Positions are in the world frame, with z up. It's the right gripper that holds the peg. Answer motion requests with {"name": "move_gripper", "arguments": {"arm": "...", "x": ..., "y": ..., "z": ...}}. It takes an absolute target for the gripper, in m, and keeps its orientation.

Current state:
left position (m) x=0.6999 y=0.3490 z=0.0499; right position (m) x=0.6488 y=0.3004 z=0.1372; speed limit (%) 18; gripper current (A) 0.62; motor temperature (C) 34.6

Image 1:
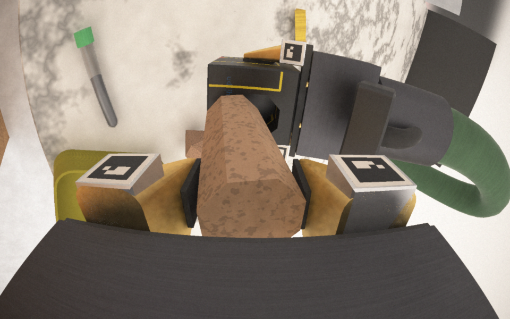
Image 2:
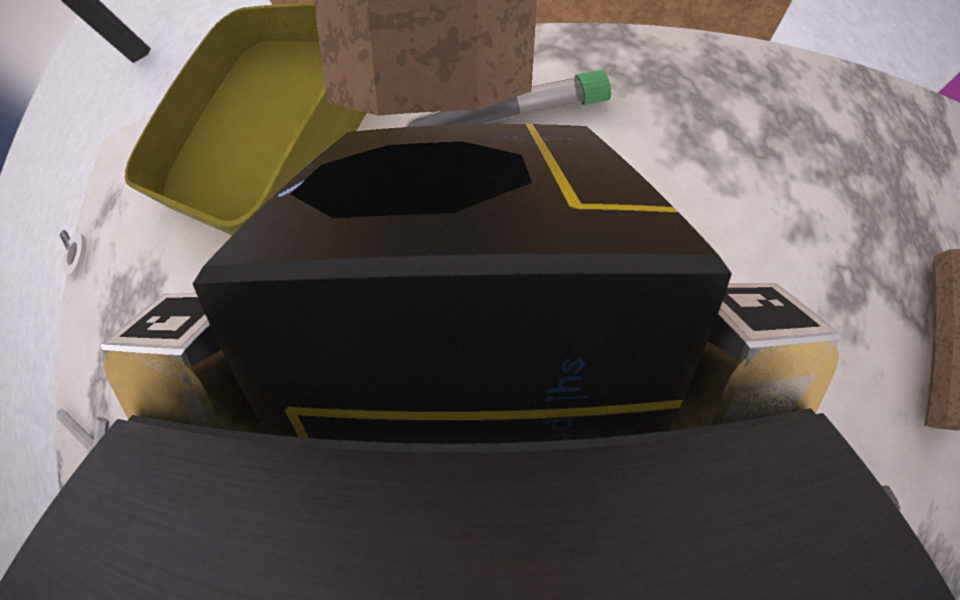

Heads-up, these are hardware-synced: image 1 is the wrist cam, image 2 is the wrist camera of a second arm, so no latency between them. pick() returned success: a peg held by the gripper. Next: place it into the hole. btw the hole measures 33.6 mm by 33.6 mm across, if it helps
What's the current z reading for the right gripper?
0.1372
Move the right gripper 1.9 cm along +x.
{"name": "move_gripper", "arguments": {"arm": "right", "x": 0.6678, "y": 0.3004, "z": 0.1372}}
